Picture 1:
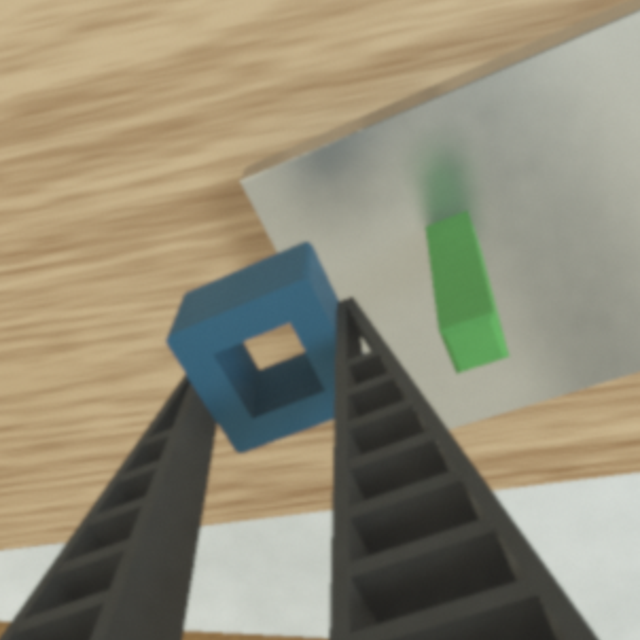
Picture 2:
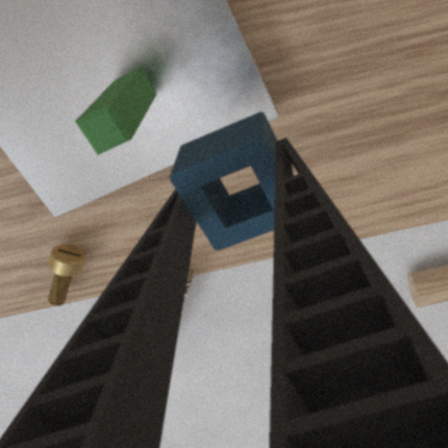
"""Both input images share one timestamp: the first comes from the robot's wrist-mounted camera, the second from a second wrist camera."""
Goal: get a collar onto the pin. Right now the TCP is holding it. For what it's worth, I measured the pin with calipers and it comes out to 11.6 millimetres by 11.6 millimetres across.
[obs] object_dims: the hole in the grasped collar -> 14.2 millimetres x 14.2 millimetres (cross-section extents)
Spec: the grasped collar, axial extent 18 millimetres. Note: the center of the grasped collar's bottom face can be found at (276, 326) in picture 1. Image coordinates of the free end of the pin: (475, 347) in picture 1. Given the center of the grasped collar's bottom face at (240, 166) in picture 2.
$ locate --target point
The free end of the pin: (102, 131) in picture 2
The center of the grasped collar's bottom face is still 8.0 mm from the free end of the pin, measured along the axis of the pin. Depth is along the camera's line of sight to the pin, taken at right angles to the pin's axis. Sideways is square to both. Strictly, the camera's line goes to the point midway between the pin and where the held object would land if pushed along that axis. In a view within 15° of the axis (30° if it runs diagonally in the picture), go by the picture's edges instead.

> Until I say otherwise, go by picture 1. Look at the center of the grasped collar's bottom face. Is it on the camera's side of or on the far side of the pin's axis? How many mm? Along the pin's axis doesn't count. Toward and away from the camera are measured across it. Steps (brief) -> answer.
Picture 1: leading end at (276, 326), pin at (475, 347)
Picture 2: leading end at (240, 166), pin at (102, 131)
Let g be the gap along the axis, d the offset away from picture 1's camera, and s the offset to the right in picture 1
s ≈ -39.1 mm
In picture 1 it looks -11.5 mm out along the axis: 0.55 g + 0.81 d + 0.19 s = -11.5
In picture 2 it looks -14.6 mm out along the axis: 0.41 g - 0.66 d + 0.63 s = -14.6
Solving: g = 7.8 mm, d = -10.3 mm
Answer: 10.3 mm to the camera's side
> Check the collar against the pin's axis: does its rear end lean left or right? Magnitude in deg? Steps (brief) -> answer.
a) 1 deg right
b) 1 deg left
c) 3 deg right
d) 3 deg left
Leading end at (276, 326)
10 mm back along its center line: (272, 351)
If it were straight, that would be at (270, 355)
The difference has a component of 3.3 px right
At about 5.57 px/mm, that's 3.3 / 5.57 = 0.6 mm
Its rear end leans asin(0.6 / 10) = 3° that way, so its leading end points left
Answer: c
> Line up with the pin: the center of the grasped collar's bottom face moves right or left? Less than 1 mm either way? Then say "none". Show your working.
Leading end at (276, 326), pin at (475, 347)
Gap along the axis ≈ 8.0 mm
Pushed straight on, it lands at (280, 305)
Its miss has a component of 194.2 px left
Scale that way ≈ 4.97 px/mm
Offset = 194.2 / 4.97 = 39.1 mm
Answer: Right
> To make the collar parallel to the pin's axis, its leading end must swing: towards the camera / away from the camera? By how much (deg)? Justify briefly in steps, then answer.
Leading end at (276, 326)
10 mm back along its center line: (272, 351)
If it were straight, that would be at (270, 355)
The difference has a component of 3.8 px towards the camera
At about 4.73 px/mm, that's 3.8 / 4.73 = 0.8 mm
Its rear end leans asin(0.8 / 10) = 5° that way, so its leading end points away from the camera
Answer: 5 deg towards
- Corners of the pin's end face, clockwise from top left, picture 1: (446, 336), (490, 321), (503, 357), (460, 371)
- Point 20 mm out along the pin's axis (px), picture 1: (486, 406)
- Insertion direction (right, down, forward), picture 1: [0.03, -0.60, 0.80]
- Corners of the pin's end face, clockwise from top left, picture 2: (79, 124), (107, 111), (125, 139), (97, 151)
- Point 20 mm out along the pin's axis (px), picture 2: (83, 157)
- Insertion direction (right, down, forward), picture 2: [-0.08, -0.46, 0.88]
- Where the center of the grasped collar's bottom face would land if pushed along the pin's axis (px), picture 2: (240, 156)
